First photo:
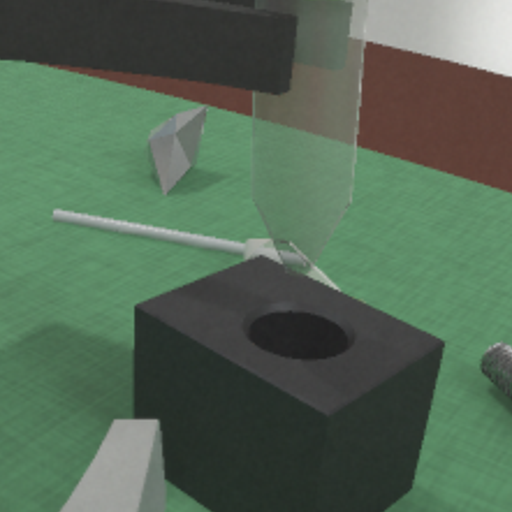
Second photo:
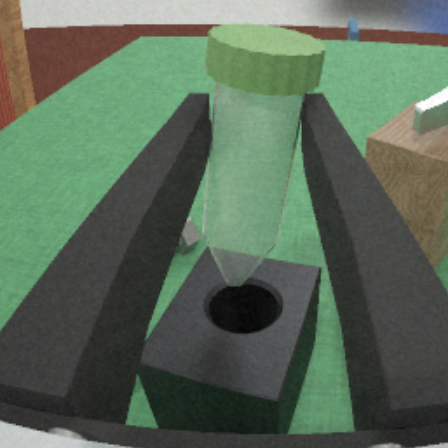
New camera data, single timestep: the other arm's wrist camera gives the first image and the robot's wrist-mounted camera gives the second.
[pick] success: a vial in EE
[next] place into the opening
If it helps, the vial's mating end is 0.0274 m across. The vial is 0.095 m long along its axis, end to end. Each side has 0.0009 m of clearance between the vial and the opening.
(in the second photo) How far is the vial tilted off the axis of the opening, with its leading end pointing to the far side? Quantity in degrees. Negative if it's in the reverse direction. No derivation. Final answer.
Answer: 1
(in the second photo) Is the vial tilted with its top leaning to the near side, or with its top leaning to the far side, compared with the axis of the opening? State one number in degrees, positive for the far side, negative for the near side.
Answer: -1
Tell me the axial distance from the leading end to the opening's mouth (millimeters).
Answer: 17.2
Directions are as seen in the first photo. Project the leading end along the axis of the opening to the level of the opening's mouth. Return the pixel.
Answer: (291, 322)
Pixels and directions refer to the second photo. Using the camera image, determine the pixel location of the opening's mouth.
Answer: (243, 304)
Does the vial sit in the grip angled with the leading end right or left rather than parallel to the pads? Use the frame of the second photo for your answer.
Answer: Left
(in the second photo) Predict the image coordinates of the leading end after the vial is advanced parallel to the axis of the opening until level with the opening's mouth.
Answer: (236, 310)
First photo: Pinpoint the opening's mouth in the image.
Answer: (299, 329)
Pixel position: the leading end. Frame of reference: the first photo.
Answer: (297, 270)
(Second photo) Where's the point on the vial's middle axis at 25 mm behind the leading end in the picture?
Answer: (240, 231)
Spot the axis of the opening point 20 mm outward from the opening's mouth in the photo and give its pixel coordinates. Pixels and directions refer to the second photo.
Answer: (241, 269)
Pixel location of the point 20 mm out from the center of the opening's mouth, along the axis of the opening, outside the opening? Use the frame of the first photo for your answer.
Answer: (306, 267)
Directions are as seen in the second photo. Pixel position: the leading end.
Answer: (234, 280)
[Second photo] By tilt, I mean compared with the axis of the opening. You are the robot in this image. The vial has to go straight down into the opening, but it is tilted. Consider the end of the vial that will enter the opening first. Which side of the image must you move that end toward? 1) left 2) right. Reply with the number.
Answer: 2
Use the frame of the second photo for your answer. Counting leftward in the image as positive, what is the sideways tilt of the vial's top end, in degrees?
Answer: -8°
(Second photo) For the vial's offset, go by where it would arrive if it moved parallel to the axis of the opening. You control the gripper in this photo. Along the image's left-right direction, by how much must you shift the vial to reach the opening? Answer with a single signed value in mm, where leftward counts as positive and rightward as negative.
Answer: -2.9 mm
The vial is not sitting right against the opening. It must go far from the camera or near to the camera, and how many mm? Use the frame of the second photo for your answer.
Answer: Far from the camera, by 3.3 mm.
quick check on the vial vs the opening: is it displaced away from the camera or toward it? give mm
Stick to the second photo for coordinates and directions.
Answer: toward the camera, 3.3 mm
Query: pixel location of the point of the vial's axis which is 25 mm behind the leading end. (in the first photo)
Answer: (301, 193)
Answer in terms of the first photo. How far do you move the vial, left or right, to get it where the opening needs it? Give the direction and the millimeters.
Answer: 2.4 mm right
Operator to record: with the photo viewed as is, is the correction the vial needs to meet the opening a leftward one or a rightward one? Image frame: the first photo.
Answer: Rightward
